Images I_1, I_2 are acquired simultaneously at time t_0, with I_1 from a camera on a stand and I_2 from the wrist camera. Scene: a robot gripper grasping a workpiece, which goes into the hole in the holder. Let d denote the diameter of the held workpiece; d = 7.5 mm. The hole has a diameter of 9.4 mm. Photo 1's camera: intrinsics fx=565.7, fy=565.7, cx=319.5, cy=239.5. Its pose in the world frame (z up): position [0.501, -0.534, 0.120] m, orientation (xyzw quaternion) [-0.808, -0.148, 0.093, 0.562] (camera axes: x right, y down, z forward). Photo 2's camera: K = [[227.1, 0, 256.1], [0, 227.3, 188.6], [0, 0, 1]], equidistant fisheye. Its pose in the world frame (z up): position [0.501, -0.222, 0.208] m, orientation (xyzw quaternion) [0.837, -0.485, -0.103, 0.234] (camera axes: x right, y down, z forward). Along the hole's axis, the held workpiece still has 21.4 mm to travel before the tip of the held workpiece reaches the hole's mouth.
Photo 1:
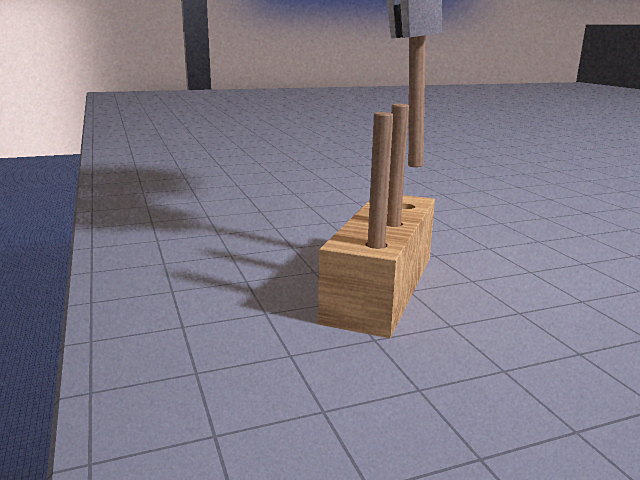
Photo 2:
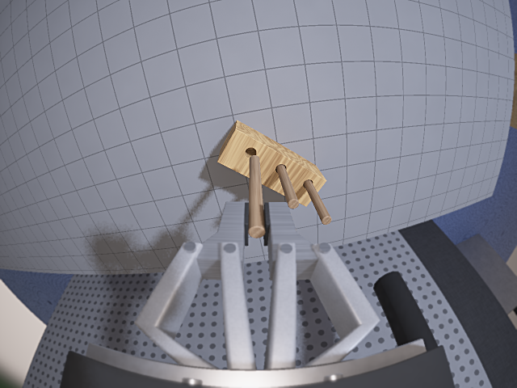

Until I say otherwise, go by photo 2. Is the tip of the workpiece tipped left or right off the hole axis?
right
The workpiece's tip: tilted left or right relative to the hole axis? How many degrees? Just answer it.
2° right
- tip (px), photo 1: (415, 165)
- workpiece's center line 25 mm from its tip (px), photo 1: (416, 114)
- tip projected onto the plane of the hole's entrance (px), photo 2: (253, 149)
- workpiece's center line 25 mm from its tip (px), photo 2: (255, 176)
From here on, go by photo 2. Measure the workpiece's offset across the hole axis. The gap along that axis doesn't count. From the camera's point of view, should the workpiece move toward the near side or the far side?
Toward the far side.
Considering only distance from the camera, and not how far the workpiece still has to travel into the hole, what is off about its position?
It is too close to the camera
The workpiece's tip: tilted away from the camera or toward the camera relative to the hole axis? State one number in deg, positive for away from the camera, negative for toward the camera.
-3
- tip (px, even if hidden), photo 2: (254, 159)
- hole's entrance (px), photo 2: (250, 152)
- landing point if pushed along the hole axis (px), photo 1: (412, 207)
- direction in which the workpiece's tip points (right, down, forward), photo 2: [-0.02, -0.54, 0.84]
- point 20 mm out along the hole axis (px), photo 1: (408, 167)
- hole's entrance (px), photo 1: (406, 206)
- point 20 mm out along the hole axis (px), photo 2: (251, 162)
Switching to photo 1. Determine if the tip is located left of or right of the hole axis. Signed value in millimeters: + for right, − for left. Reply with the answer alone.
3
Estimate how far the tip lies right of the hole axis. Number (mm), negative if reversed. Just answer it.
3
